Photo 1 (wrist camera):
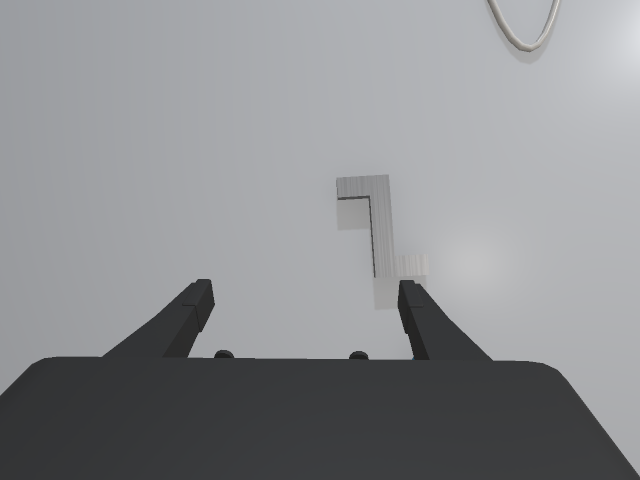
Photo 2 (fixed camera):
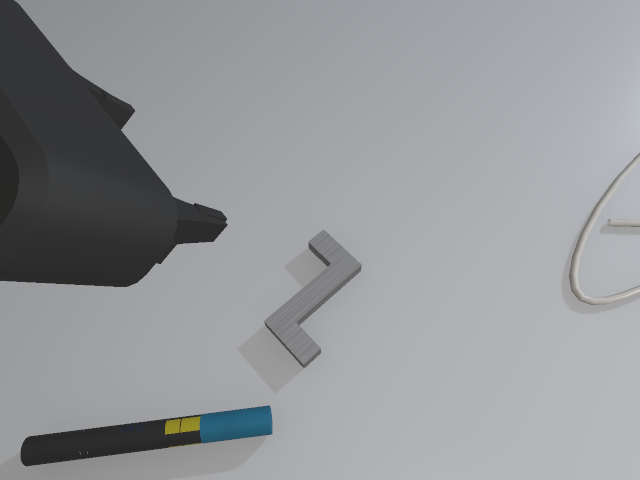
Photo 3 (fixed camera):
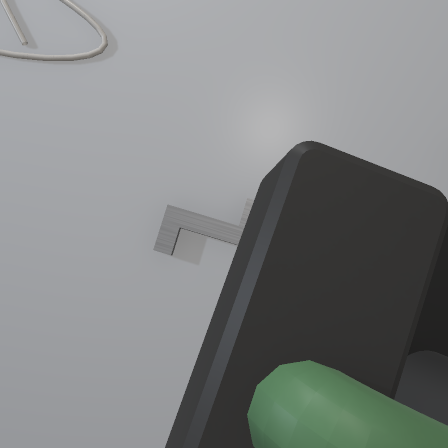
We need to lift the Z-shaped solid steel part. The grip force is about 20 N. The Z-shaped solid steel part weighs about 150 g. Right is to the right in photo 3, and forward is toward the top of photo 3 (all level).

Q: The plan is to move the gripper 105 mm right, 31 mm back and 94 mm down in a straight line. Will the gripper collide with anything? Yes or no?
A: No
